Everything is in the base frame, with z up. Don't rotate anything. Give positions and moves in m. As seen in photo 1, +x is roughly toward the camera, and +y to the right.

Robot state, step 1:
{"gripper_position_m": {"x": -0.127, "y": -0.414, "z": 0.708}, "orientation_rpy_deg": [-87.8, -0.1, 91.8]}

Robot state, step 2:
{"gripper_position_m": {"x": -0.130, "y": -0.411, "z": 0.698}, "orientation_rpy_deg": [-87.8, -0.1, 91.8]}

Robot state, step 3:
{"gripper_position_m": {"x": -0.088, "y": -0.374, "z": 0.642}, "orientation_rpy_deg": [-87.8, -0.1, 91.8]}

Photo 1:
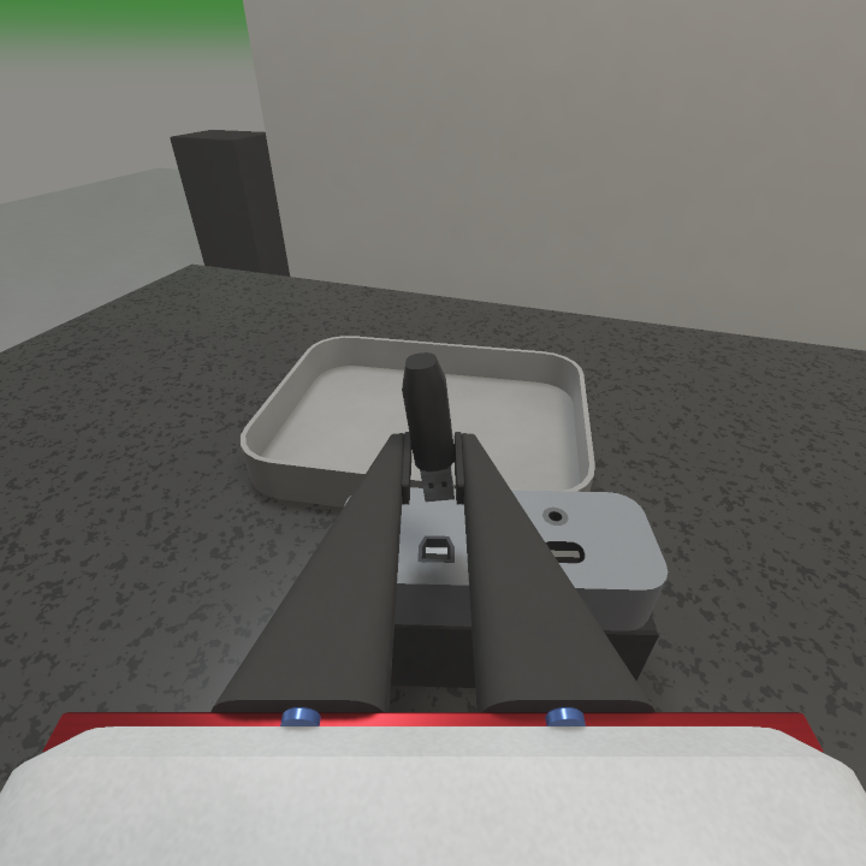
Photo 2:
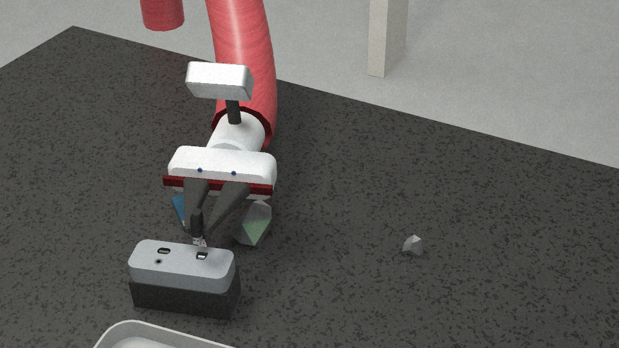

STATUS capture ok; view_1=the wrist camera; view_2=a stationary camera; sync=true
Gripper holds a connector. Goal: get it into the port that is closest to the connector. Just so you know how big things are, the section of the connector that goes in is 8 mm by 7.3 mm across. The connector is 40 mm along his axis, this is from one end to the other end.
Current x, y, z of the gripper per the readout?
{"x": -0.088, "y": -0.374, "z": 0.642}
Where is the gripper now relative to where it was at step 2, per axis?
{"x": 0.042, "y": 0.037, "z": -0.056}
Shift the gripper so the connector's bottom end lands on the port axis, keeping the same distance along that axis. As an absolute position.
{"x": -0.086, "y": -0.375, "z": 0.642}
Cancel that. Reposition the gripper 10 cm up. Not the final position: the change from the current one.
{"x": 0.000, "y": 0.000, "z": 0.100}
